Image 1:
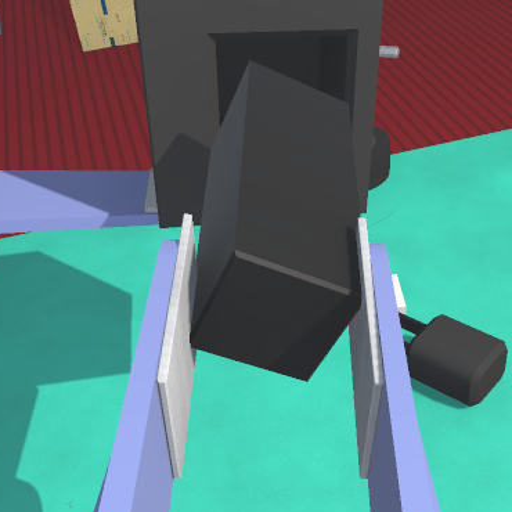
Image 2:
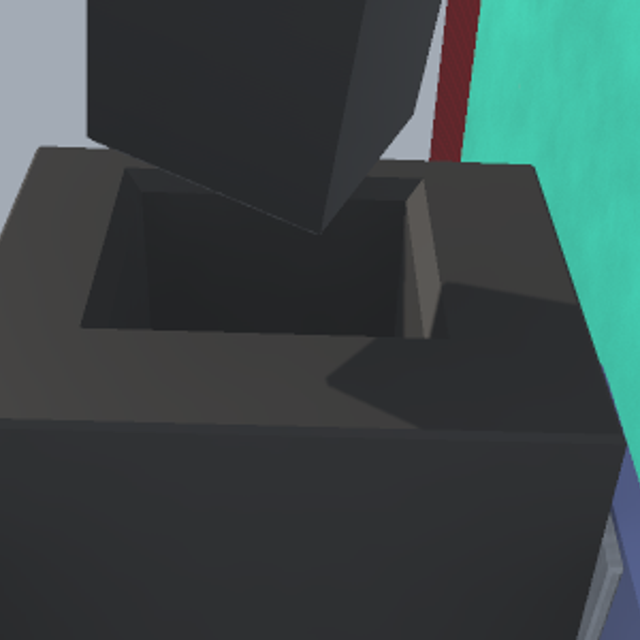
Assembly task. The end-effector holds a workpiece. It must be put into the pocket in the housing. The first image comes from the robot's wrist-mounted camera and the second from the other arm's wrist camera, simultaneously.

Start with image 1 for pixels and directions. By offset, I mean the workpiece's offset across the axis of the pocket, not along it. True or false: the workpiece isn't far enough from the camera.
True
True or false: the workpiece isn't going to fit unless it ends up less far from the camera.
False
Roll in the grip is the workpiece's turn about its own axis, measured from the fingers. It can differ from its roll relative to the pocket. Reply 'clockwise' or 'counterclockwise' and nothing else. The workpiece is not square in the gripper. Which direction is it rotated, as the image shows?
clockwise
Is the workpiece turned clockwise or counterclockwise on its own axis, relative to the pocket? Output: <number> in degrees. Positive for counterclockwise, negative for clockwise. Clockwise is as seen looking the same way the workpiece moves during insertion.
-23
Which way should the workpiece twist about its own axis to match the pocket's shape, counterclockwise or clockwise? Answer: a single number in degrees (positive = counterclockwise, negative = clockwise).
23
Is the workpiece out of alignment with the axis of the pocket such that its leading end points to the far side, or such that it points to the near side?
near side
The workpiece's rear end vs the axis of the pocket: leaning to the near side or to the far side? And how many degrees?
3° to the far side
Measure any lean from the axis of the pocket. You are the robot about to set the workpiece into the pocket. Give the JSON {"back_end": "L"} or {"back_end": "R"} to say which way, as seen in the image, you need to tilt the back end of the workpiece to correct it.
{"back_end": "R"}
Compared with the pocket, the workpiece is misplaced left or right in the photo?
Left
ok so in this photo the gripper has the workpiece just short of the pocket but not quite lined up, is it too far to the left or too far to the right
too far to the left
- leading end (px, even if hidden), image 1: [278, 124]
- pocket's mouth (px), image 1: [283, 105]
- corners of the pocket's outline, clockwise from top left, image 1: [216, 42], [349, 38], [342, 161], [222, 168]
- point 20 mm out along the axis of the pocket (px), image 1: [300, 143]
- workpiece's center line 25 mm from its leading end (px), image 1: [277, 194]
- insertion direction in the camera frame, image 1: [-0.21, -0.61, 0.76]
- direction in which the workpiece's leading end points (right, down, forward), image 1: [-0.03, -0.71, 0.70]
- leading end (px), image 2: [257, 131]
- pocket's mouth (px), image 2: [270, 244]
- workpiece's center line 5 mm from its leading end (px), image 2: [264, 80]
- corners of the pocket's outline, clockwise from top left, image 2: [140, 175], [407, 185], [427, 327], [103, 317]
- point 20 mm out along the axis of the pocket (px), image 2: [272, 38]
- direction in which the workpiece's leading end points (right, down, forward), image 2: [-0.18, 0.62, 0.76]
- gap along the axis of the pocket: 12.9 mm
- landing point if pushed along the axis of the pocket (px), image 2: [258, 260]
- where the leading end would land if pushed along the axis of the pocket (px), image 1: [269, 101]
